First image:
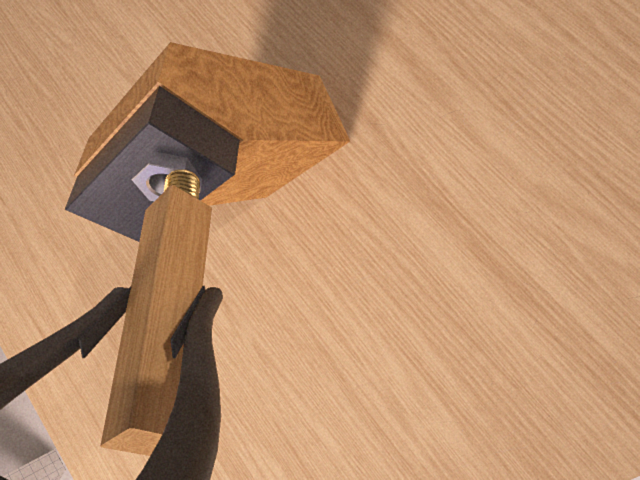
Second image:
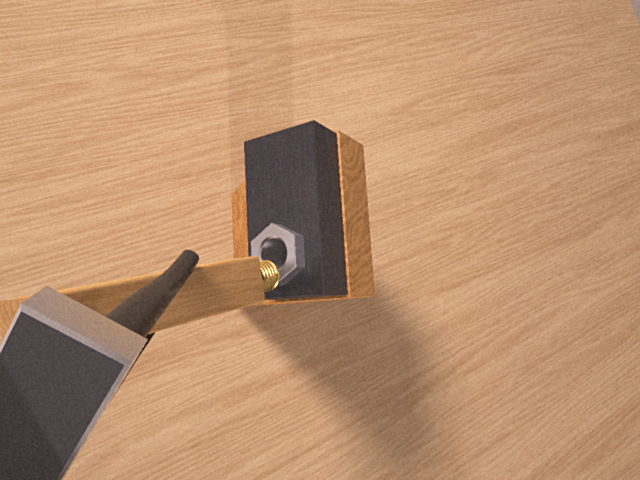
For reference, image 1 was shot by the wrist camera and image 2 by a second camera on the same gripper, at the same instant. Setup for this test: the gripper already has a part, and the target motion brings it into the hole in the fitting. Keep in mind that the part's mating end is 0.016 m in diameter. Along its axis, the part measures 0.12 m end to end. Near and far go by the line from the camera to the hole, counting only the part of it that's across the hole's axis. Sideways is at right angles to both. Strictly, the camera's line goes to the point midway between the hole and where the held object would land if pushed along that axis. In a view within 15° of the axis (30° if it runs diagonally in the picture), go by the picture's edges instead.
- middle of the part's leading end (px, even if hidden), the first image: (183, 181)
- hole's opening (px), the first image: (166, 186)
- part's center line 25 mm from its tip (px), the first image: (177, 218)
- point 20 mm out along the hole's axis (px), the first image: (158, 219)
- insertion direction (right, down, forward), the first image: [0.00, -0.83, 0.55]
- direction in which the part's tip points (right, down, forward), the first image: [-0.09, -0.75, 0.66]
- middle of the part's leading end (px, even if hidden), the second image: (267, 275)
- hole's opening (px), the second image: (272, 253)
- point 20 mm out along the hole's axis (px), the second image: (246, 251)
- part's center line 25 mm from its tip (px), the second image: (235, 282)
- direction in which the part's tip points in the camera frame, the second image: [0.48, -0.07, 0.88]
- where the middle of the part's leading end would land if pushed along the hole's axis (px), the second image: (268, 275)
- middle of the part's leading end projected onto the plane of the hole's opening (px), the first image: (183, 179)
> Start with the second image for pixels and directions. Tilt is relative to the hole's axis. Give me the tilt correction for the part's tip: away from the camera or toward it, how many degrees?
Toward the camera, 4°
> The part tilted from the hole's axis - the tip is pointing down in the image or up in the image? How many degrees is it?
9° up
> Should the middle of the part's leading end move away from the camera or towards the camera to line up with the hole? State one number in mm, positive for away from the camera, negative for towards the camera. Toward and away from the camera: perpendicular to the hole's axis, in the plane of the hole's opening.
-1
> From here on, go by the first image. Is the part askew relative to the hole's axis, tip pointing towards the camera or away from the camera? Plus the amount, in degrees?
9° away
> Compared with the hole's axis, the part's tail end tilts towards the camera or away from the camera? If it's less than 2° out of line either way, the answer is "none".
towards
